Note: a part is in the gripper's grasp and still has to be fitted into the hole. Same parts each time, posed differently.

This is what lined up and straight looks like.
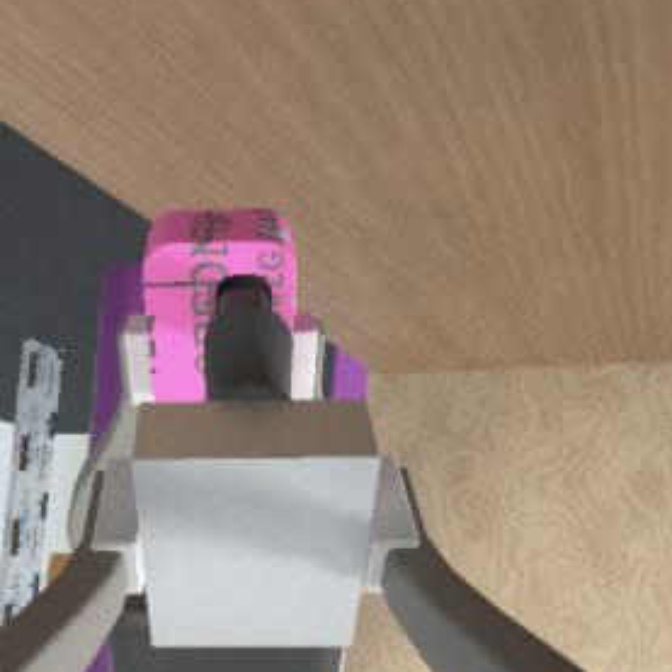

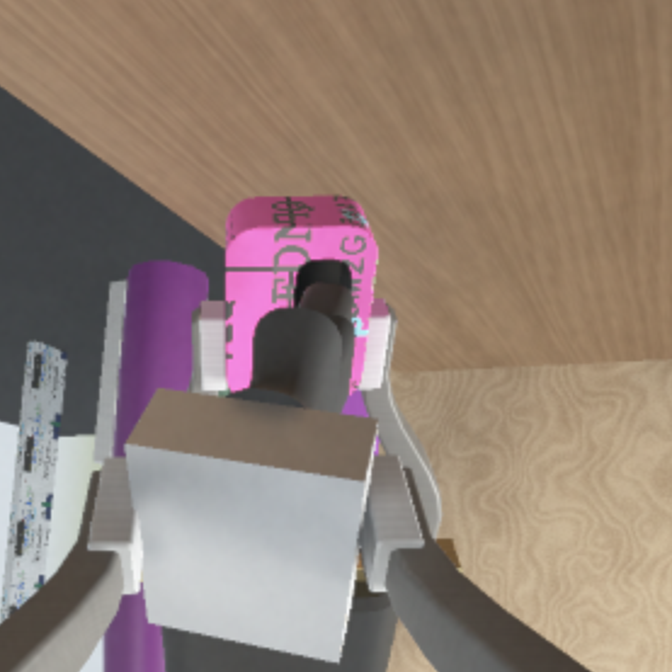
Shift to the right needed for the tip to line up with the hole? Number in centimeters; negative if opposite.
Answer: 0.0
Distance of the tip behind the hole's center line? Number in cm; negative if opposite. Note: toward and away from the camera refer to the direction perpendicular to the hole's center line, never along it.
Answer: -0.1
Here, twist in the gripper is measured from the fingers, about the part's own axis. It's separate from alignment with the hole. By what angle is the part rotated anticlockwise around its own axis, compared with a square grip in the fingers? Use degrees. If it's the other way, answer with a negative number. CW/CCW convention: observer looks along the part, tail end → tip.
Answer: 0
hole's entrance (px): [322, 297]
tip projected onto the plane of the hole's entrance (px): [322, 293]
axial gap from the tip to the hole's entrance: 1.2 cm

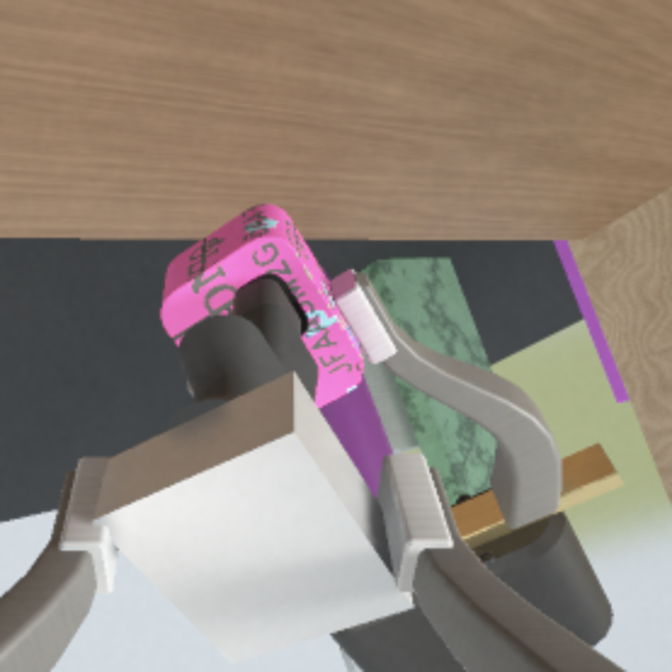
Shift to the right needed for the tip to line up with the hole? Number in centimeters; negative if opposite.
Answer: 0.1
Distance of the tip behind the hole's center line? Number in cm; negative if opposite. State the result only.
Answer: -0.2
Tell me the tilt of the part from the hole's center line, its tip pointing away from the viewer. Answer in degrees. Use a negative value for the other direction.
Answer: -2
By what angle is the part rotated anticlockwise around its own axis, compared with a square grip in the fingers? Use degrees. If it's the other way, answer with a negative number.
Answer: 31
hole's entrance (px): [271, 313]
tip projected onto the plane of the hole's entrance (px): [267, 307]
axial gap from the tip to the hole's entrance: 0.2 cm

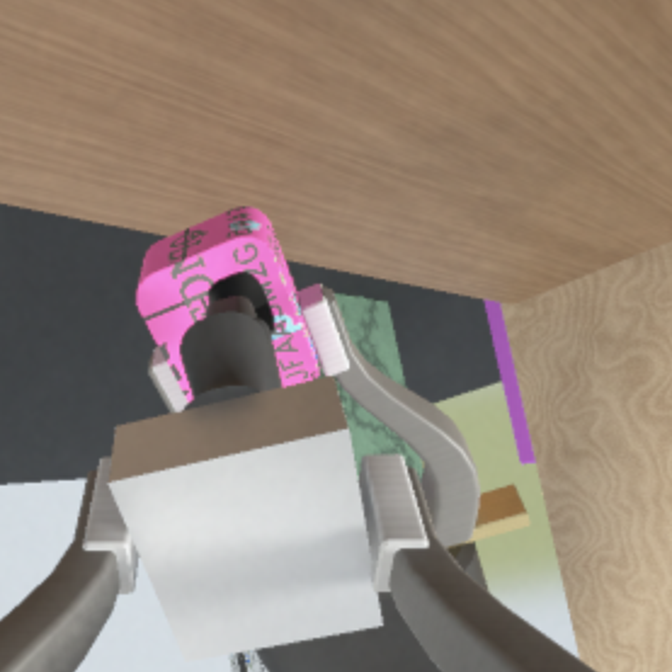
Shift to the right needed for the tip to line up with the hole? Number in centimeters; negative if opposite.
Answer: 0.2
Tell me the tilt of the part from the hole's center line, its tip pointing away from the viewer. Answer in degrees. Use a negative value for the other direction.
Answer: 1
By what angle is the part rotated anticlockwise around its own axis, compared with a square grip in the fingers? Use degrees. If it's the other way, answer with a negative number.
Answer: 13
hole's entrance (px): [241, 310]
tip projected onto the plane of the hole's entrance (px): [233, 310]
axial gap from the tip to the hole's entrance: 1.0 cm

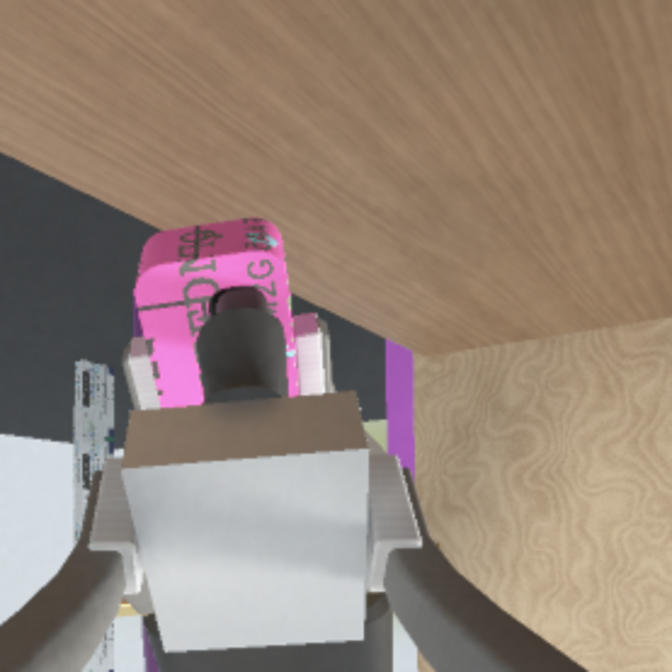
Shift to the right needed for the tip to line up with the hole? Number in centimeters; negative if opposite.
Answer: -0.1
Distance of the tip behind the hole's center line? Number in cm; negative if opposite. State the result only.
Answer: -0.1
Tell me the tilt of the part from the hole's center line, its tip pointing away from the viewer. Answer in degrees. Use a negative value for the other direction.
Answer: 0
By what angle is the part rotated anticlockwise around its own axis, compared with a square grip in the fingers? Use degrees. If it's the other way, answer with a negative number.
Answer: 5
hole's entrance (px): [240, 324]
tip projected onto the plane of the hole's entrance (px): [243, 318]
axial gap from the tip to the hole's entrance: 0.2 cm
